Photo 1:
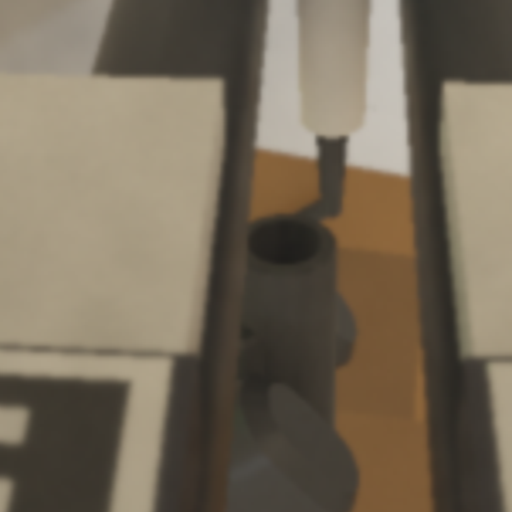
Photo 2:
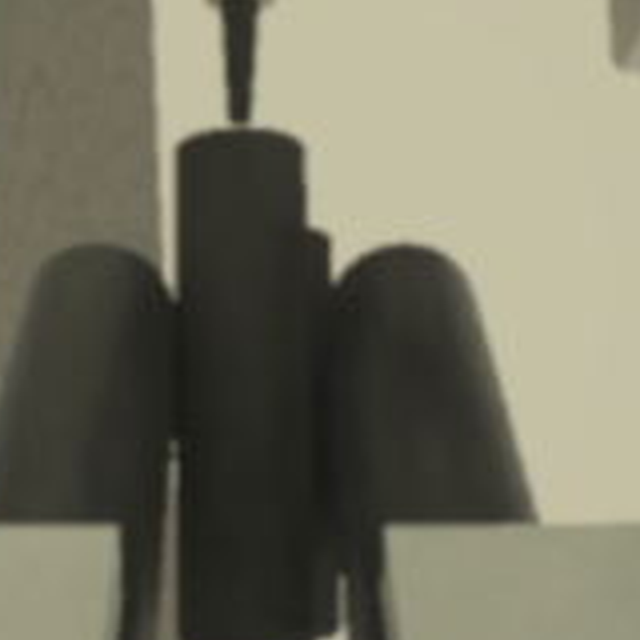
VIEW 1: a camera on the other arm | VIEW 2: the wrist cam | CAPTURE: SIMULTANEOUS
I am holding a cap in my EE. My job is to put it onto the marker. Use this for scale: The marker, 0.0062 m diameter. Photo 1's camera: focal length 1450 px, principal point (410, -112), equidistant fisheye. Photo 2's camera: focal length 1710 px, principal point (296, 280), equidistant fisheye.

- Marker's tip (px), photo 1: (331, 212)
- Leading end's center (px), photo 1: (284, 242)
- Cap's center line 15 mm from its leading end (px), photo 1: (286, 366)
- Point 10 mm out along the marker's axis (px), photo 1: (330, 298)
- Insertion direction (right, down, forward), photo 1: [0.04, -0.92, -0.39]
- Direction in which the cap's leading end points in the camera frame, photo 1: [0.04, -0.92, -0.38]
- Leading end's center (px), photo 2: (239, 146)
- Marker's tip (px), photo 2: (239, 120)
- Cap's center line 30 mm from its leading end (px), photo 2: (245, 568)
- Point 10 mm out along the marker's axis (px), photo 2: (239, 250)
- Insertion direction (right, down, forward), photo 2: [-0.01, -0.97, 0.23]
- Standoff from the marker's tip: 3.4 mm
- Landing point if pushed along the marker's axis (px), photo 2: (239, 101)
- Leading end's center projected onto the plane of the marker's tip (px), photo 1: (284, 211)
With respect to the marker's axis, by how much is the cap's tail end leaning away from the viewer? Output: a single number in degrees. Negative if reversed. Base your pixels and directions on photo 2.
0.0
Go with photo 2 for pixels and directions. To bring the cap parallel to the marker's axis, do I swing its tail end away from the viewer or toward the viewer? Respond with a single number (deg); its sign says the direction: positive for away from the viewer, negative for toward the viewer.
0.0
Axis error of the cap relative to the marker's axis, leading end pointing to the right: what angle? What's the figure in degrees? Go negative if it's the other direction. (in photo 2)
-0.7
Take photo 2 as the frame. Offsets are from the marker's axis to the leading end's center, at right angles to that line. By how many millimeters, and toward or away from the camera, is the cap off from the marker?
4.2 mm toward the camera.
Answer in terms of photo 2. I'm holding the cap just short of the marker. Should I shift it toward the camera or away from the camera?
I should shift it away from the camera.
